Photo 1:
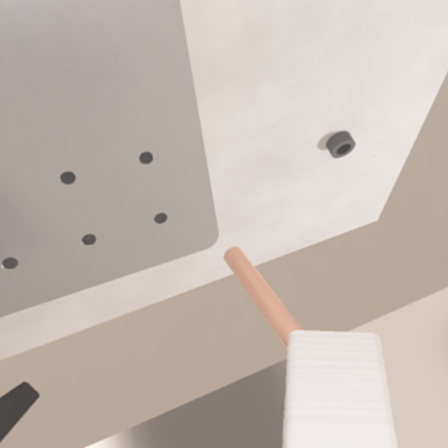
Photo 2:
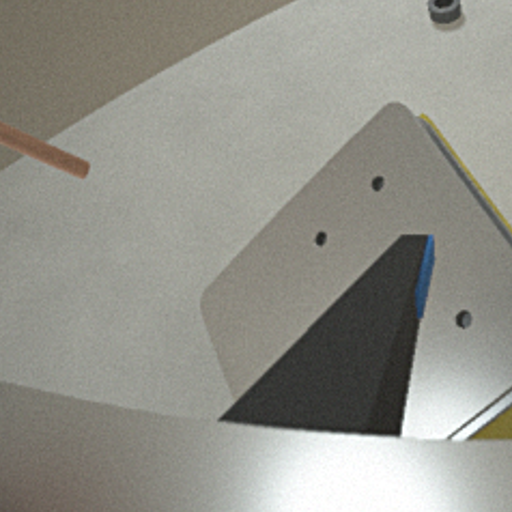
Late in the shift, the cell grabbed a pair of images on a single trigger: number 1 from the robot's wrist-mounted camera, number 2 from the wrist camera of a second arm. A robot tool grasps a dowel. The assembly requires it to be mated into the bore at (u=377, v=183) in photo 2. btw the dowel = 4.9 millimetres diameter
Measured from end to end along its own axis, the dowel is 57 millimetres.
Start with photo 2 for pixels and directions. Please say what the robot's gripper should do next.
Swing the dowel's back end 2.4° toward the viewer, pivoting on its tip. Shift the dowel 30.6 mm toward the top of the picture and 23.3 mm toward the viewer. Then slide it straight in.
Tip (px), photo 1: [232, 254]
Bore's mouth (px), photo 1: [160, 218]
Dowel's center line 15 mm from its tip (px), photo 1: [257, 289]
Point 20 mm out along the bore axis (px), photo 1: [174, 245]
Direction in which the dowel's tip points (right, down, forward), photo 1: [-0.50, -0.47, 0.73]
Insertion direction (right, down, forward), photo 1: [-0.47, -0.49, 0.74]
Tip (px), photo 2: [86, 170]
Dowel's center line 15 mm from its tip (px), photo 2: [36, 149]
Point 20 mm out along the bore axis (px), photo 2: [337, 162]
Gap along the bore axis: 81.7 mm
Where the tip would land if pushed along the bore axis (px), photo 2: [295, 249]
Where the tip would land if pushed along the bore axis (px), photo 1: [151, 128]
